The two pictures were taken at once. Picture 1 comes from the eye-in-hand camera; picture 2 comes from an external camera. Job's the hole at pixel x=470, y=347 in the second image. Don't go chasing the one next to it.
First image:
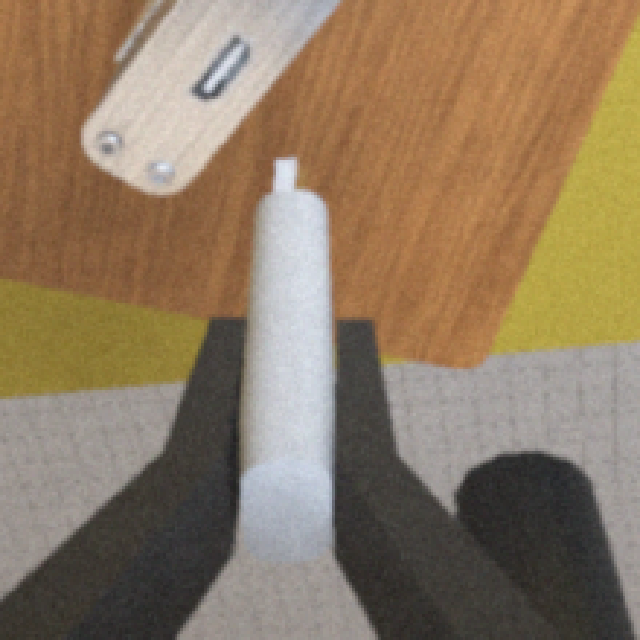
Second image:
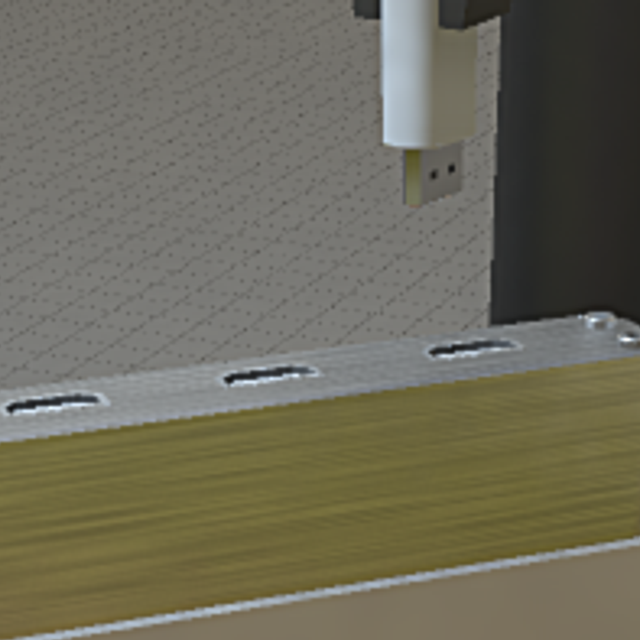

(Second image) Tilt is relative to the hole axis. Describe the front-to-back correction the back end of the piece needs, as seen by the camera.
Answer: Leaning toward the camera
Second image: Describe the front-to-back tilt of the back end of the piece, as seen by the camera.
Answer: Leaning away from the camera
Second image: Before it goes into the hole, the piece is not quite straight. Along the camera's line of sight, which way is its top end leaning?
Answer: Away from the camera
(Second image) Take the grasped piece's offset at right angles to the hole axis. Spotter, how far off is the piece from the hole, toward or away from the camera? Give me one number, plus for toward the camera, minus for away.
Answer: -15 mm
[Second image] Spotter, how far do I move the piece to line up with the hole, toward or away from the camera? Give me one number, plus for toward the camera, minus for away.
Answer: +15 mm
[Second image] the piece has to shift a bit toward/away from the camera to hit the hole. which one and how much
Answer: toward, 15 mm
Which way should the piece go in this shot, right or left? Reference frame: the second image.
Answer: It should go right.
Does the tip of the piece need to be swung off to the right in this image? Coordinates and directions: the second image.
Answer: No.
